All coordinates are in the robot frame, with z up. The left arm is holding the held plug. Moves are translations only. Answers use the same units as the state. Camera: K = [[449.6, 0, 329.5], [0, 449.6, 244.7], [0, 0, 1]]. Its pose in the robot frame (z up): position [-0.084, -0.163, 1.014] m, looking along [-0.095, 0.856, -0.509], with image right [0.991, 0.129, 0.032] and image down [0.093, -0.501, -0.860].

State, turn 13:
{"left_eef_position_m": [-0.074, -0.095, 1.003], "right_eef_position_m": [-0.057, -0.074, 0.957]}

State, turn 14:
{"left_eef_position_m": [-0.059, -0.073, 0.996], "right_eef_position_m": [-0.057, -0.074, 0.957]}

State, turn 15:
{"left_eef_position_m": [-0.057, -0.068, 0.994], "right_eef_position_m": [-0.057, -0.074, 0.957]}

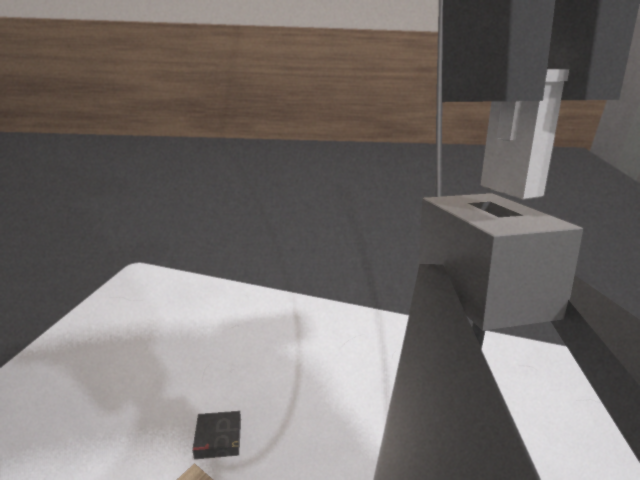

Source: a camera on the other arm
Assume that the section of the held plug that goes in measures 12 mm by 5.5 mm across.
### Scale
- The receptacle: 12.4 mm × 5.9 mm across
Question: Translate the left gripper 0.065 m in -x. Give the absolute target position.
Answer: [-0.122, -0.068, 0.994]
